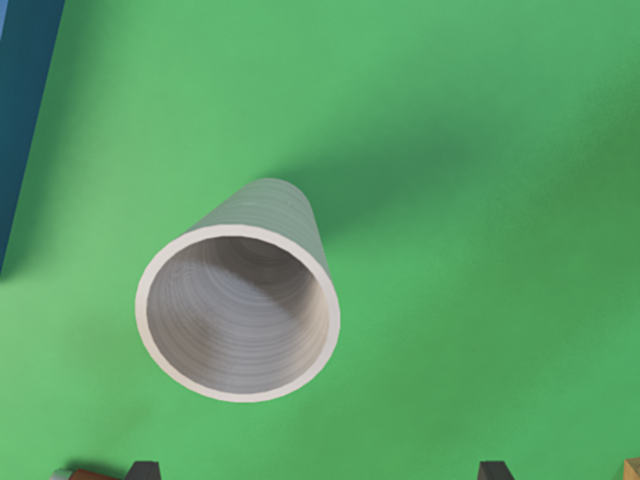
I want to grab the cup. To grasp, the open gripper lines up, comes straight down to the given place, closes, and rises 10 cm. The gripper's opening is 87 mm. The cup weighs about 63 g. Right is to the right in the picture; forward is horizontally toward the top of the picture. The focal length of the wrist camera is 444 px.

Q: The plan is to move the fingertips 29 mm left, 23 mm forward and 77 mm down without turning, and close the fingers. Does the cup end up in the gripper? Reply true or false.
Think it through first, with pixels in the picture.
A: Open fingertips: [146, 277] and [354, 277]
Their height above the table: 67 mm
Way in: clear.
The fingers overlap it by 38 mm from their tips.
Width at the pads: 63 mm
Once gripped, the pads press on it about 5° from head-on.
Weight: about 63 g
Center of mass: [258, 256], 3 mm horizontally from the middle of where it's gripped
The pads can hold that.
Answer: true
